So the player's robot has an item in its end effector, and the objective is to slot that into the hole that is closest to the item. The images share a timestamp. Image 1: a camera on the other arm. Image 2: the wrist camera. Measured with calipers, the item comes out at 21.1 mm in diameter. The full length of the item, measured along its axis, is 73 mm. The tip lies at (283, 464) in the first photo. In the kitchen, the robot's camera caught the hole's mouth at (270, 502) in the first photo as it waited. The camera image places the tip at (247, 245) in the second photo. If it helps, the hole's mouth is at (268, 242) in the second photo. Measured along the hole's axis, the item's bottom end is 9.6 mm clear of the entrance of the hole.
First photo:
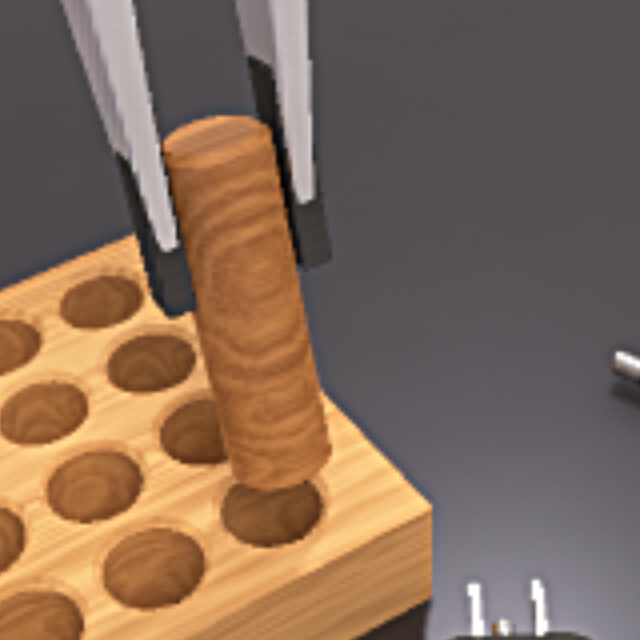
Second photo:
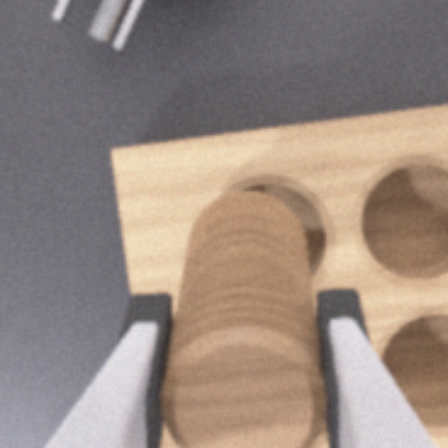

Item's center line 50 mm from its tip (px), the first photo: (234, 247)
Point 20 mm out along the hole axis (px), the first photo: (262, 433)
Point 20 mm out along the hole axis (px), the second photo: (265, 250)
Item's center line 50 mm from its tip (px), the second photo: (245, 344)
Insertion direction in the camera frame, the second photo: [0.06, -0.09, 0.99]
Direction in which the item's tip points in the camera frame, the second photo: [0.02, -0.30, 0.95]
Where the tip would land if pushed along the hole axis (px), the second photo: (249, 241)
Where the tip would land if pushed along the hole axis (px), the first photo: (286, 497)
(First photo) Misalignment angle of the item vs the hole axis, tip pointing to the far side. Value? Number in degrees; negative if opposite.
-11
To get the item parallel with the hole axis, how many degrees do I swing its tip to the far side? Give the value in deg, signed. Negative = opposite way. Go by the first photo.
11
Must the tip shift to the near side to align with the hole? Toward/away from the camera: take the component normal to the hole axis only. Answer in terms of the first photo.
Yes
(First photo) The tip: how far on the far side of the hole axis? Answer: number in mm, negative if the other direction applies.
1.0
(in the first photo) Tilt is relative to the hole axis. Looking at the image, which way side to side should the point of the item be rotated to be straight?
Left
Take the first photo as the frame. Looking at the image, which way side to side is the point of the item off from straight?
Right
